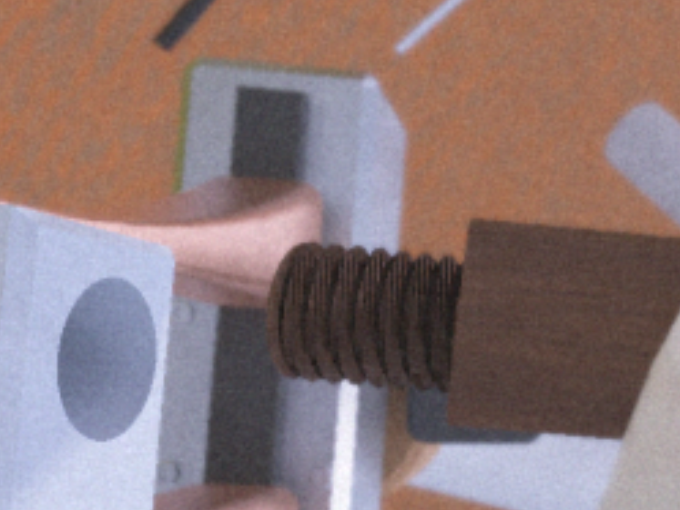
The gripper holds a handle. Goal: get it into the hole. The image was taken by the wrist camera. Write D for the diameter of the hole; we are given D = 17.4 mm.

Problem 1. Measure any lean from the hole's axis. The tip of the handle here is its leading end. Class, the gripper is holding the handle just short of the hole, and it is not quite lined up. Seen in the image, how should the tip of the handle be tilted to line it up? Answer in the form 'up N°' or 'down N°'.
down 2.7°
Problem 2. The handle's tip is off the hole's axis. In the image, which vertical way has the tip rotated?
Up
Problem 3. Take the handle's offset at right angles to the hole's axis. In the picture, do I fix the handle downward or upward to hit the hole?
Fix it downward in the picture.
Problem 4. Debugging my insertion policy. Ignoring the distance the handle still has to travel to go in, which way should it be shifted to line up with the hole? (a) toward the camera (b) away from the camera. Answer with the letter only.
a
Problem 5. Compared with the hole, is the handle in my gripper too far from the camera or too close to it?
It's too far from the camera.
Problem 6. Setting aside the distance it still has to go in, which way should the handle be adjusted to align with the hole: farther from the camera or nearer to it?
Nearer
